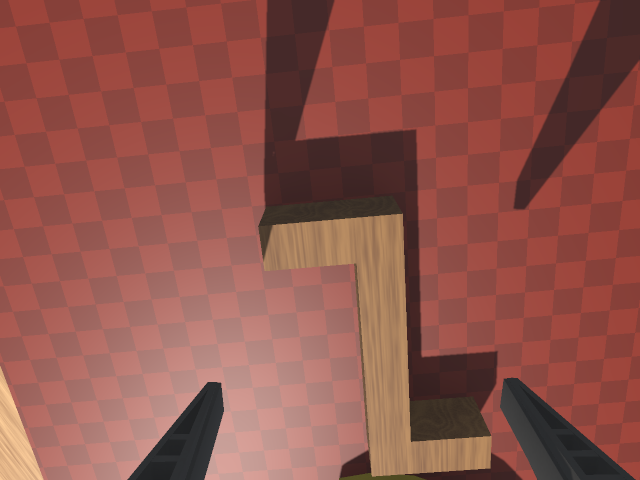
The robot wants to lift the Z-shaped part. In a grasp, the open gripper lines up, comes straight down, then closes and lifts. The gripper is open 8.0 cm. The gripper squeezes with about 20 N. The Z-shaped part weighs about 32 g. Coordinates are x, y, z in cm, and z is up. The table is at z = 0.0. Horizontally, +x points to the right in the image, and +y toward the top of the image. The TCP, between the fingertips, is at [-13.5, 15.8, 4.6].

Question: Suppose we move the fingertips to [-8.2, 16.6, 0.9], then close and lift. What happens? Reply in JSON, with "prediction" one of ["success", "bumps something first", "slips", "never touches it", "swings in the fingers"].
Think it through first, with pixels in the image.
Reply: Open fingertips: [391, 310] and [618, 307]
Their height above the table: 0.9 cm
Way in: a finger hits the Z-shaped part at [393, 340].
Answer: {"prediction": "bumps something first"}
